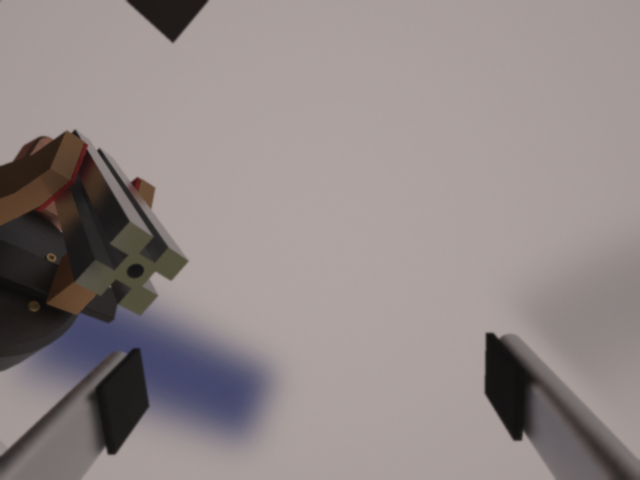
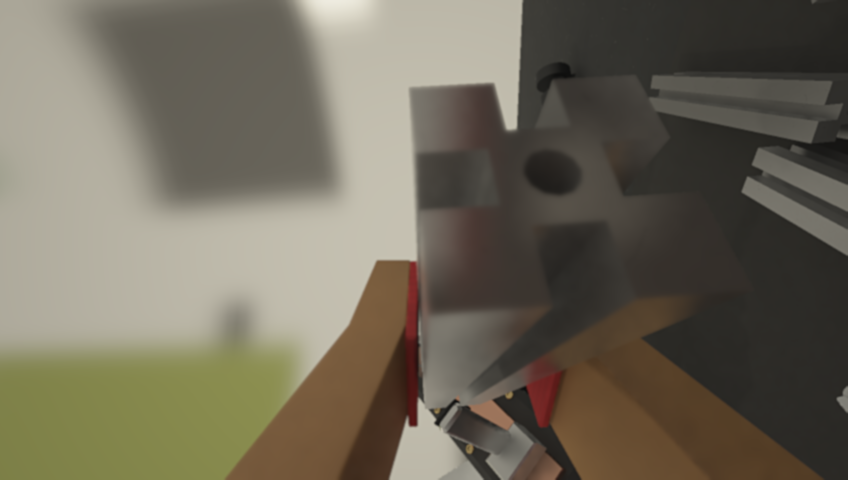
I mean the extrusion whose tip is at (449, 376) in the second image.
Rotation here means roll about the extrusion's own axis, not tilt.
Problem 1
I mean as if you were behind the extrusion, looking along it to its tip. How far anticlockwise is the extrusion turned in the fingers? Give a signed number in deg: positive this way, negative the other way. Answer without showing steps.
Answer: +4.6

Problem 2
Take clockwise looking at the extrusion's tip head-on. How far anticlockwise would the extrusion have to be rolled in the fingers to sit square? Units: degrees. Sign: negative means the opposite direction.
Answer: +4.6

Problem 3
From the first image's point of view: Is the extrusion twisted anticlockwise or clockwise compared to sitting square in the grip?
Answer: Clockwise

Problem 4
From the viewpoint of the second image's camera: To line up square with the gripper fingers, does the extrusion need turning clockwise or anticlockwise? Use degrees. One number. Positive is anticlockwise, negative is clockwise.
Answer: -4.6
